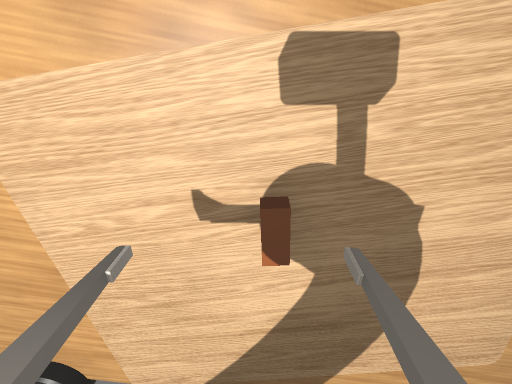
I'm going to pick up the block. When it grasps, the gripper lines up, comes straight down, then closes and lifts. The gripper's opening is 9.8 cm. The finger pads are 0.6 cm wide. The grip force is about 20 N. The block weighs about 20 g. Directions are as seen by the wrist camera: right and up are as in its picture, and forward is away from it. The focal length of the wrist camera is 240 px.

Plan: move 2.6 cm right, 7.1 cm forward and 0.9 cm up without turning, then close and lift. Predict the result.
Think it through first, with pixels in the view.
Open fingertips: [215, 215] and [344, 216]
Their height above the table: 1.3 cm
Way in: clear.
The fingers overlap it by 0.6 cm from their tips.
Width at the pads: 2.1 cm
Once gripped, the pads press on it head-on.
Weight: about 20 g
Center of mass: [274, 231], 1.7 cm horizontally from the middle of where it's gripped
The pads can hold that.
Answer: It's held firmly, and lifts cleanly.
